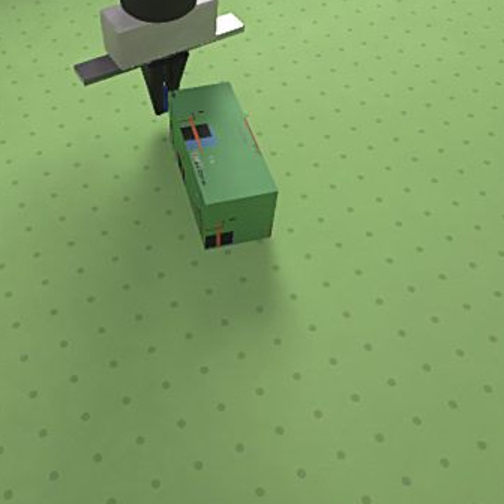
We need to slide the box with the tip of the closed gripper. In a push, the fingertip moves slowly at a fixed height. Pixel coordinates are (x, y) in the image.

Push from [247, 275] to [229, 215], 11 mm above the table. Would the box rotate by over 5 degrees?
No
